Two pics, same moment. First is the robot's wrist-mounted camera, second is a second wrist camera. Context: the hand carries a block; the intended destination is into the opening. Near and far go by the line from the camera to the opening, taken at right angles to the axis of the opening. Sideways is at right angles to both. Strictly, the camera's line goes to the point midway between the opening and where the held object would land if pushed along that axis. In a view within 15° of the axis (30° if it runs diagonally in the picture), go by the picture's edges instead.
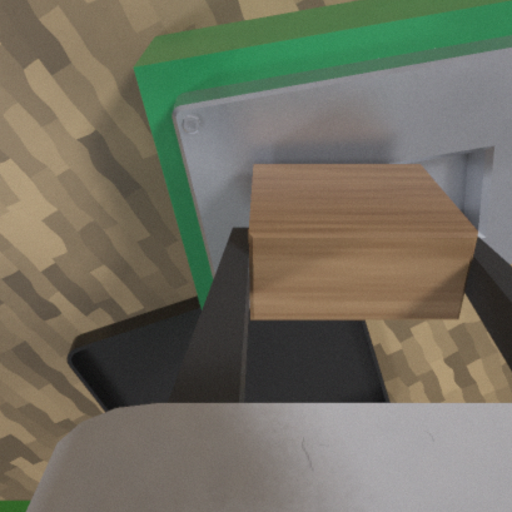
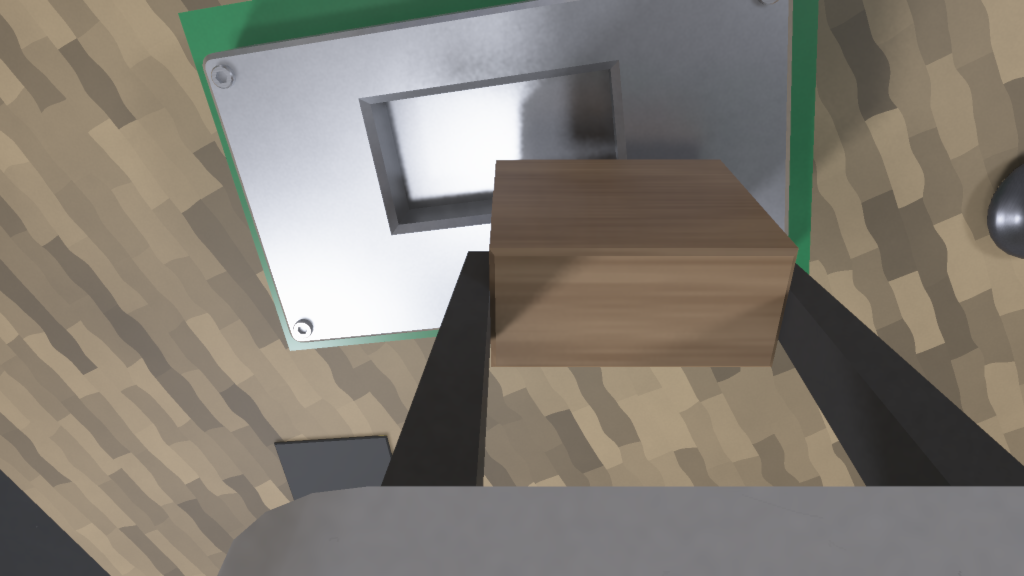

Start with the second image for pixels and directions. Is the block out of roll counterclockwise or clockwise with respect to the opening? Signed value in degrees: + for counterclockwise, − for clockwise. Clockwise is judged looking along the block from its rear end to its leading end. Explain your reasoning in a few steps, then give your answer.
Across its leading end, its midline runs from [500, 207] to [707, 207]
Matched to the opening, that would run from [501, 221] to [708, 192]
So it's rolled about 9° clockwise
=> -9
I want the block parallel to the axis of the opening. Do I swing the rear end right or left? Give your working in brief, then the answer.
Leading end at [603, 207]
30 mm back along its center line: [622, 263]
If it were straight, that would be at [610, 255]
The difference has a component of 12.9 px right
At about 5.15 px/mm, that's 12.9 / 5.15 = 2.5 mm
Its rear end leans asin(2.5 / 30) = 5° that way, so its leading end points left
=> Left
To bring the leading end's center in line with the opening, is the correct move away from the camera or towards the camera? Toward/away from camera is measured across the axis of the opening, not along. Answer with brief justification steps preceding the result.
The second image: leading end at [603, 207], opening at [497, 153]
The first image: leading end at [334, 199], opening at [400, 209]
Let g be the gap along the axis, d the offset away from the second image's camera, and s the offset to the right in the second image
s ≈ 26.9 mm
In the second image it looks 1.5 mm out along the axis: 0.26 g + 0.92 d - 0.3 s = 1.5
In the first image it looks -14.2 mm out along the axis: 0.54 g - 0.63 d - 0.56 s = -14.2
Solving: g = 10.3 mm, d = 7.5 mm
=> Towards
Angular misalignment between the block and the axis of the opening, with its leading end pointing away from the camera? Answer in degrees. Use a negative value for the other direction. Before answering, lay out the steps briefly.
Leading end at [603, 207]
30 mm back along its center line: [622, 263]
If it were straight, that would be at [610, 255]
The difference has a component of 7.4 px away from the camera
At about 4.76 px/mm, that's 7.4 / 4.76 = 1.6 mm
Its rear end leans asin(1.6 / 30) = 3° that way, so its leading end points towards the camera
=> -3
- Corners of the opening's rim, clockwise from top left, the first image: [313, 182], [488, 152], [480, 233], [321, 261]
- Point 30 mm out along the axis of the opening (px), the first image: [432, 254]
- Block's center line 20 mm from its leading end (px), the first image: [342, 226]
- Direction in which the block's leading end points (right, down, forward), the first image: [0.00, -0.48, 0.88]
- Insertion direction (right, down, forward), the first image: [-0.08, -0.52, 0.85]
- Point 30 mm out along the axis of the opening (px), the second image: [482, 189]
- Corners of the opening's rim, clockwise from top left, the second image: [368, 105], [611, 70], [622, 200], [396, 227]
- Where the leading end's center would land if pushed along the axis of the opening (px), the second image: [602, 194]
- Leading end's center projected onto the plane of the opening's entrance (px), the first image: [328, 186]
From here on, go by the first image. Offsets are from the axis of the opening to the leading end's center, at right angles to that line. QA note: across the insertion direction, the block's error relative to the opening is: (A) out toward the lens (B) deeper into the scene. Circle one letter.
A
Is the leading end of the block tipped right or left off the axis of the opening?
Right
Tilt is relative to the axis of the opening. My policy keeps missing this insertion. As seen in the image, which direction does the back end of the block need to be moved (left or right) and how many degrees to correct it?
Right, 2 degrees
